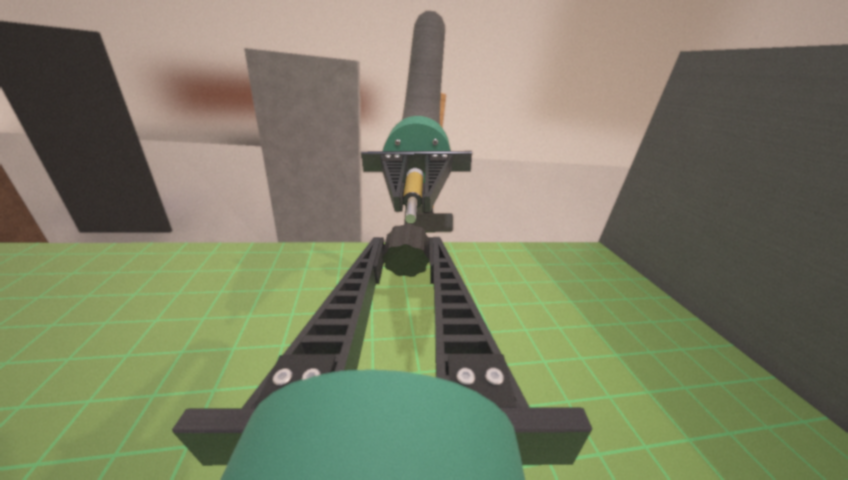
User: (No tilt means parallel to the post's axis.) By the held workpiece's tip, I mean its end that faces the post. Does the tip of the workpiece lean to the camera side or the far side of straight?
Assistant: It leans to the camera side, by 10°.
